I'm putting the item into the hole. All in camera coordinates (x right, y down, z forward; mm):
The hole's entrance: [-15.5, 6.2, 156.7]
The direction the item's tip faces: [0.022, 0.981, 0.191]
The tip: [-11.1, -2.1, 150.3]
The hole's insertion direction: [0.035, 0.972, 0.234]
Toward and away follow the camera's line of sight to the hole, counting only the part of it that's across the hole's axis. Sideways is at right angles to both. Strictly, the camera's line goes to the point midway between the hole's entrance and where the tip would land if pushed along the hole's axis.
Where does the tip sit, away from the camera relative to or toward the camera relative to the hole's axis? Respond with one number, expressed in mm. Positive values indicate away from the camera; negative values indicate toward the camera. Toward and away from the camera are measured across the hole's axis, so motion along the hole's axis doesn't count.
-4.7
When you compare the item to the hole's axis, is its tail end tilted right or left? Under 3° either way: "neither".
neither
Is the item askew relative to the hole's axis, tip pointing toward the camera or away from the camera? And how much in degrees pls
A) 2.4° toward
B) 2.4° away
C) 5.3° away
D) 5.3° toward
A
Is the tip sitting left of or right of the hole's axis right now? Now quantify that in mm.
right, 4.3 mm
